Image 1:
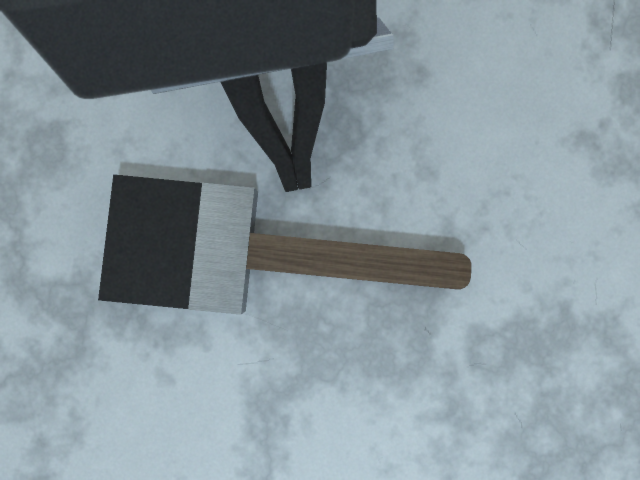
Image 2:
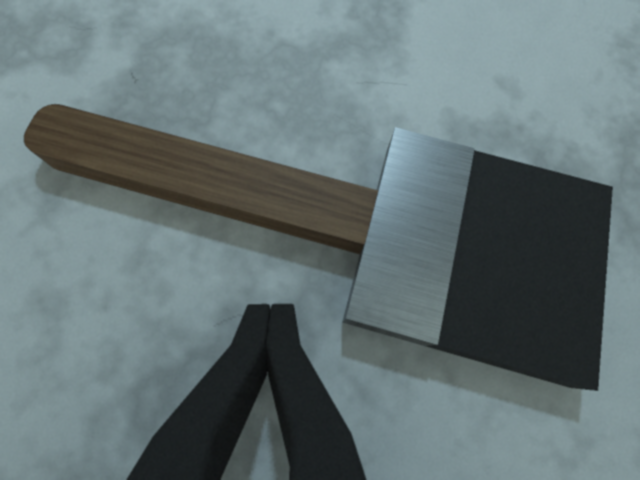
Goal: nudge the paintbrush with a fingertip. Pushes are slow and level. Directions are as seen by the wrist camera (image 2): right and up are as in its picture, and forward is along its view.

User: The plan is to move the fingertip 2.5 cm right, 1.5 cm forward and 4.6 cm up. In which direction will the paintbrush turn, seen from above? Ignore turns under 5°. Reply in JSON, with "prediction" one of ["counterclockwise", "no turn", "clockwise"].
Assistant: {"prediction": "clockwise"}
